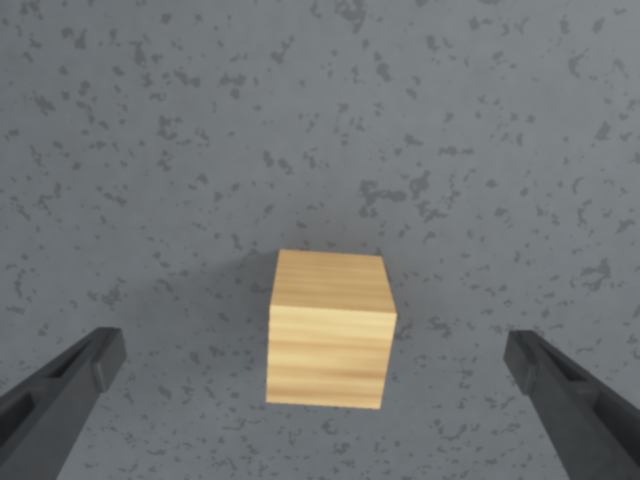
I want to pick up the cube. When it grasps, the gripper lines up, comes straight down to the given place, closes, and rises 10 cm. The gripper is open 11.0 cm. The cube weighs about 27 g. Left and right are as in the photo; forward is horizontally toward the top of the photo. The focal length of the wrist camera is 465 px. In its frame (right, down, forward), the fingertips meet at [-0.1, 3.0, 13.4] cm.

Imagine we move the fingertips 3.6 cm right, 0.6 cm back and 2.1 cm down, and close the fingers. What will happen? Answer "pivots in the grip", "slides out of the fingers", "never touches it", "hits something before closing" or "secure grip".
secure grip

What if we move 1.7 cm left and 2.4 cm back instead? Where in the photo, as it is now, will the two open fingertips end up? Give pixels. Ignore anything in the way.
[83, 404] and [437, 406]
